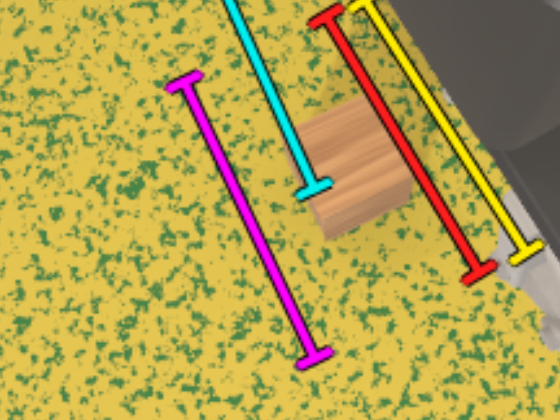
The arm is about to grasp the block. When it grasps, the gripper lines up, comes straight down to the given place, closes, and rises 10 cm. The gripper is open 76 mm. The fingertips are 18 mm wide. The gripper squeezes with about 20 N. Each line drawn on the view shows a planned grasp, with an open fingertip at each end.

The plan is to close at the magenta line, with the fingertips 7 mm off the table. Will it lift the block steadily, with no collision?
No.
